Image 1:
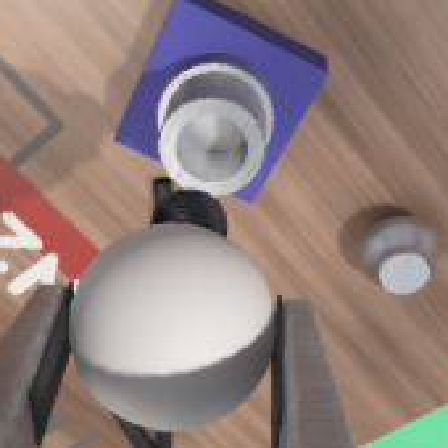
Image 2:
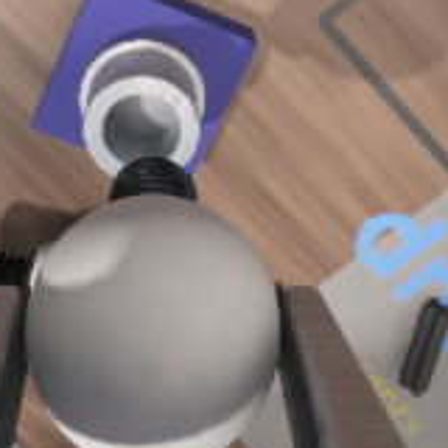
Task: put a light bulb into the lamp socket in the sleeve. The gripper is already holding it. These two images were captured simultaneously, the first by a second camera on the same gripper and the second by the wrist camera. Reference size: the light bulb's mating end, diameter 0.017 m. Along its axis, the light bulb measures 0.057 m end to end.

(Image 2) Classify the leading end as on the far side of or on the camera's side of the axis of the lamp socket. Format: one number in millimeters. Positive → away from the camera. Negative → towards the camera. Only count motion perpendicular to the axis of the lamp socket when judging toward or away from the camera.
-2
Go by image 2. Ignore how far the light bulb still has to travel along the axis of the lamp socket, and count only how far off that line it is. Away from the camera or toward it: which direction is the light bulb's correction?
Away from the camera.
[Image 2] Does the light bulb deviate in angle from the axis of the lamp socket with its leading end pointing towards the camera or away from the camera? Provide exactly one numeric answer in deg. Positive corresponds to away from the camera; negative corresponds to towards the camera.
0
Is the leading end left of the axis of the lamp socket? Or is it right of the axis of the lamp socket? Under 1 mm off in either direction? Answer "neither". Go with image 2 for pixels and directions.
Right
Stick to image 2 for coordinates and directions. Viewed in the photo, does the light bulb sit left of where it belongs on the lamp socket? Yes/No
No
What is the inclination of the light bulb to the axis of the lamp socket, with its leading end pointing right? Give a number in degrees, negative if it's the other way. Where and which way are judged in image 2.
0
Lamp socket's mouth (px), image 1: (211,149)
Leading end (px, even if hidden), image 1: (190,220)
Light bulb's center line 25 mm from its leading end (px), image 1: (179,284)
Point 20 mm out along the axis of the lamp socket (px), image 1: (206,186)
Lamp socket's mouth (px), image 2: (141,131)
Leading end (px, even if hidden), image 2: (152,194)
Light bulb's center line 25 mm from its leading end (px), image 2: (152,270)
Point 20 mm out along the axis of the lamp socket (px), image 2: (140,173)
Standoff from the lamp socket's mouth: 32 mm
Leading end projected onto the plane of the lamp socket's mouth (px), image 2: (152,122)
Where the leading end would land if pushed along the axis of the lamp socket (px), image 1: (200,156)
